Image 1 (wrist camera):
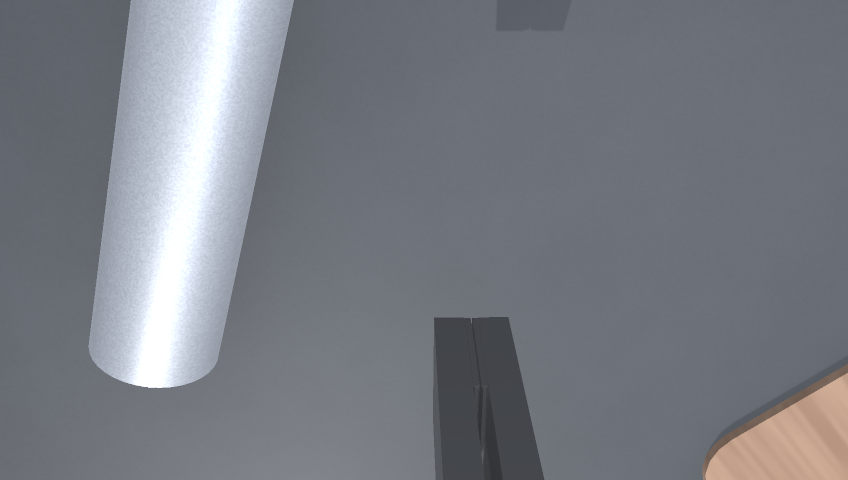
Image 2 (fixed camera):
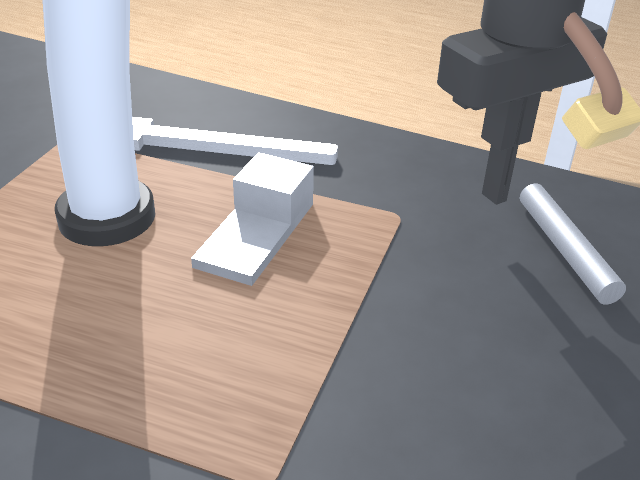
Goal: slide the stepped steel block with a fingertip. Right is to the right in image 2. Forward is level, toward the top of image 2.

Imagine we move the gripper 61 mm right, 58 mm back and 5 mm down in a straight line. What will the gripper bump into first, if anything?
Nothing
